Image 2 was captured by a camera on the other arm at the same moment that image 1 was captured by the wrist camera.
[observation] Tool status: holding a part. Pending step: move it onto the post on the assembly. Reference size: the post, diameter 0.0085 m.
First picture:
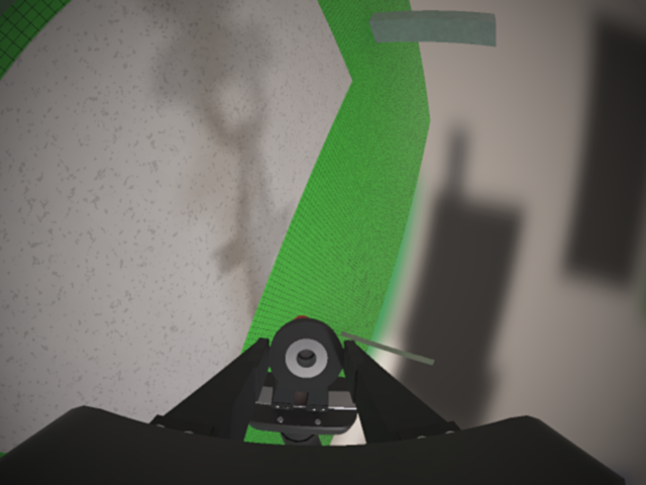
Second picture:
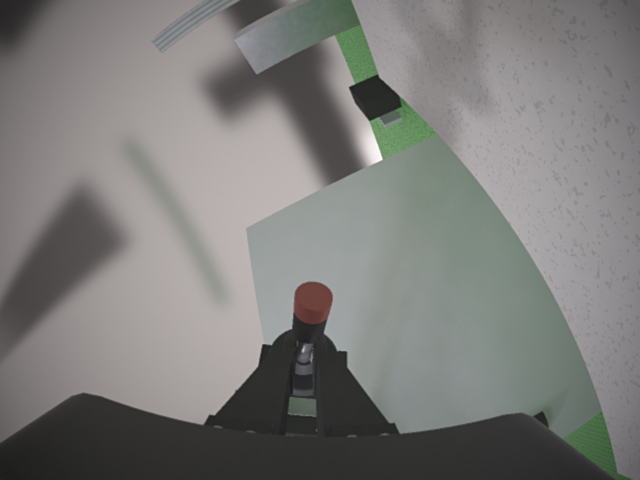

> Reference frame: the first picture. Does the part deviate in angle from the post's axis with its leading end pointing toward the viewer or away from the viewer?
away

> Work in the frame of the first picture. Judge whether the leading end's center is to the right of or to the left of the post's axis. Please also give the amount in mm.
left, 0.3 mm

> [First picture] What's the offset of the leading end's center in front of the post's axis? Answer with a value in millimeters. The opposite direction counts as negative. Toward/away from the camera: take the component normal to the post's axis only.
0.2
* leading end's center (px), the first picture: [305, 351]
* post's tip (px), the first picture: [306, 350]
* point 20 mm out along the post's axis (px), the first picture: [308, 363]
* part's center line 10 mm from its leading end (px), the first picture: [306, 356]
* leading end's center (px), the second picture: [303, 357]
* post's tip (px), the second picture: [303, 356]
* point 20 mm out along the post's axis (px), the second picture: [301, 369]
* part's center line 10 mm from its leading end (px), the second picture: [303, 363]
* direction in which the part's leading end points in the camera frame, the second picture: [0.09, -0.71, -0.70]
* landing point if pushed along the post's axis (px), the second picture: [303, 356]
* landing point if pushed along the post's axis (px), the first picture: [305, 350]

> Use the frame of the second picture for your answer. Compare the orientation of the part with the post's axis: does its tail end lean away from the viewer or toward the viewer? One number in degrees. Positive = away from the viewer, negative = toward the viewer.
3

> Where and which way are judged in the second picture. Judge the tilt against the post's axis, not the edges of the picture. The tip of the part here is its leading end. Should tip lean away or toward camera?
away
